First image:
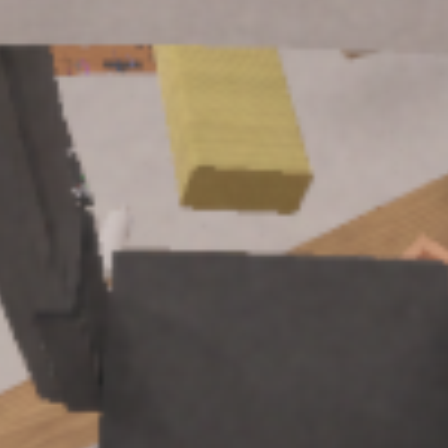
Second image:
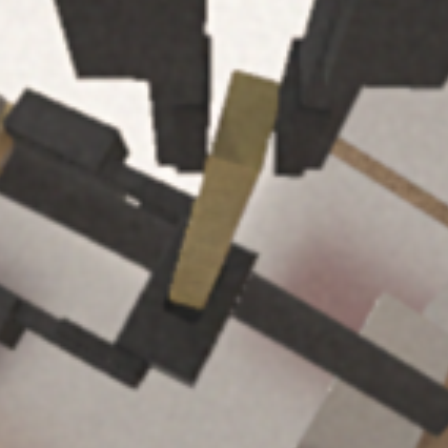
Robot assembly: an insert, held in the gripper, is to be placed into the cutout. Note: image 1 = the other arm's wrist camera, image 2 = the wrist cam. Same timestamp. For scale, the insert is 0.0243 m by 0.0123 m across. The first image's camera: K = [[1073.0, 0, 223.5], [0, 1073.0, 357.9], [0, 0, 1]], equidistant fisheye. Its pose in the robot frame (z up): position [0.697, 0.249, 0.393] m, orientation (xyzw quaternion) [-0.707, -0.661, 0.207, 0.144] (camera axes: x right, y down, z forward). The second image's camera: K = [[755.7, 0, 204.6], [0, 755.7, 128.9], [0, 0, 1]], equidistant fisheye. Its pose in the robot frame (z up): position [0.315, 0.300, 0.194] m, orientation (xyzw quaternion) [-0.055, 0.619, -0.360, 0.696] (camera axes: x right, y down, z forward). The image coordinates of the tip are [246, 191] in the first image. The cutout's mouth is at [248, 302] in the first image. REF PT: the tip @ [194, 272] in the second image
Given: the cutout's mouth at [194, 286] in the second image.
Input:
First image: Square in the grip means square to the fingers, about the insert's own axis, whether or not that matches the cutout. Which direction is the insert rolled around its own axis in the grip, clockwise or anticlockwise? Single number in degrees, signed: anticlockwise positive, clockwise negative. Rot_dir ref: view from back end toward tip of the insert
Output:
-13

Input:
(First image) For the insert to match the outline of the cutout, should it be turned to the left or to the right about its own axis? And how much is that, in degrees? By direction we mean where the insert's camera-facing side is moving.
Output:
13° left

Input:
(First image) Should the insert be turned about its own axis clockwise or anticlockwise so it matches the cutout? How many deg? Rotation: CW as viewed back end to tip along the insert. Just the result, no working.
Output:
13° clockwise

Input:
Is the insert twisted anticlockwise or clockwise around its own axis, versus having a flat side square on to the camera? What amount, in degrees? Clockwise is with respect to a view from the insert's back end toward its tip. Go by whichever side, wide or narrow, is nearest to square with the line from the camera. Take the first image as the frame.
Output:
24° anticlockwise

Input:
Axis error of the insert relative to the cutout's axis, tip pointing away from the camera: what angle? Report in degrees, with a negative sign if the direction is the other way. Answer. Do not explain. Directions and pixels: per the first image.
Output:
-1

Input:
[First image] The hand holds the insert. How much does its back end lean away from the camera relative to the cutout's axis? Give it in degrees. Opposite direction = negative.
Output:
1

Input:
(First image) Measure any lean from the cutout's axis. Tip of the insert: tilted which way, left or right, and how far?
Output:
9° to the right

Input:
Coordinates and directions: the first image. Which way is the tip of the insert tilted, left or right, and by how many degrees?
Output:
Right, 9 degrees

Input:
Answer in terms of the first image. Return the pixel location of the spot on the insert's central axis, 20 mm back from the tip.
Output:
[230, 118]

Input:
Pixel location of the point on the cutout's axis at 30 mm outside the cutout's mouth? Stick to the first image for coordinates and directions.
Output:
[247, 174]

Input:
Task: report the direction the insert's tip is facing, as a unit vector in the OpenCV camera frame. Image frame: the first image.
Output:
[0.15, 0.84, -0.52]

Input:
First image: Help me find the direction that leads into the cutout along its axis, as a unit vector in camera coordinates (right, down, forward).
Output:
[-0.01, 0.86, -0.51]

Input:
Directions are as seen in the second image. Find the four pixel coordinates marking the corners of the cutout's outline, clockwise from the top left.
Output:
[192, 246], [228, 264], [196, 326], [160, 308]

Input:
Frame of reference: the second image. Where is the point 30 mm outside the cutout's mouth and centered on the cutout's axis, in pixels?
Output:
[195, 270]

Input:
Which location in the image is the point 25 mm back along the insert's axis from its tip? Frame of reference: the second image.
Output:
[203, 246]

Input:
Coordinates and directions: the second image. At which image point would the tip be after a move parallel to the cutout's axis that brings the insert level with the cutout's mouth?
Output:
[193, 285]

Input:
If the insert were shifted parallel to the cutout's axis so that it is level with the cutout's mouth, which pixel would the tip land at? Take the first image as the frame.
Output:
[247, 301]
